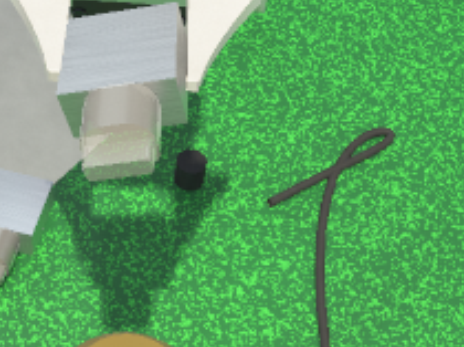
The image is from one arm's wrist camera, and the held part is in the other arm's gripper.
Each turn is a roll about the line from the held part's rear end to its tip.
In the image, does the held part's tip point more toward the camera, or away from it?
Toward

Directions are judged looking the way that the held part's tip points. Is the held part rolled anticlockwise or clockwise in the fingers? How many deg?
Clockwise, 17°

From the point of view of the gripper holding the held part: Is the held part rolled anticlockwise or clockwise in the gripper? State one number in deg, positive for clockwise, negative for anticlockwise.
17
